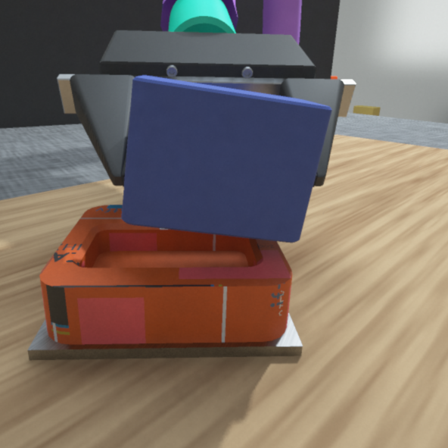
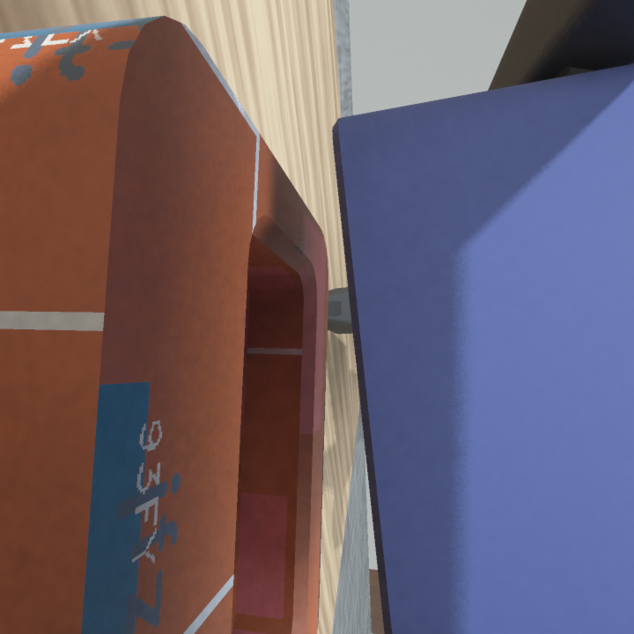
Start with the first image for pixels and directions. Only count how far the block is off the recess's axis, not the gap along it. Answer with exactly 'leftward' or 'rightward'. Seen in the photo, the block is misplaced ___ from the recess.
rightward
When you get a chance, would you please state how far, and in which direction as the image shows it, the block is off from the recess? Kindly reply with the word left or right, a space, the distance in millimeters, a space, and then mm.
right 14.3 mm
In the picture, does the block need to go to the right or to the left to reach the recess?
It needs to go to the left.
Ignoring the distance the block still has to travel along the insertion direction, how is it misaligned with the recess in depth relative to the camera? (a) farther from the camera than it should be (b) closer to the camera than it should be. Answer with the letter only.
b
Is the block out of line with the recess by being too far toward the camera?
Yes
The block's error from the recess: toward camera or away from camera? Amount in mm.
Toward camera, 1.0 mm.
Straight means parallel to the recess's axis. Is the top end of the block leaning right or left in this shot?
Right.
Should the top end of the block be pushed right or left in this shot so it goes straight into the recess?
Left.
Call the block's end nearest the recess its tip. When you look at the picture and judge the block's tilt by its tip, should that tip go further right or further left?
The tip should go further right.
